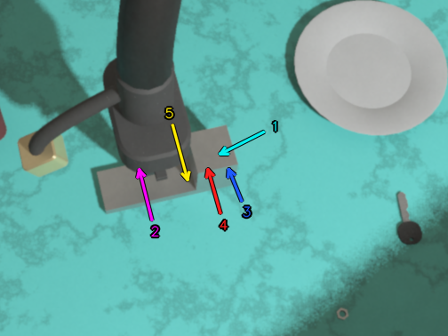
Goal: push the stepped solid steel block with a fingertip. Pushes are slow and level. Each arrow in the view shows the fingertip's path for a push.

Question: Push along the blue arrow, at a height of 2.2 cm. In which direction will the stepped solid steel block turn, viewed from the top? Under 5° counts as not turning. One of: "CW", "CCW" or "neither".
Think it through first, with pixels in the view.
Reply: The push goes from (241, 200) to (228, 169).
In the view, it goes mostly up.
The center of mass is at (190, 167).
The push's line passes right of the center of mass.
Pushing up, right of the center of mass, turns it counterclockwise.
Answer: CCW
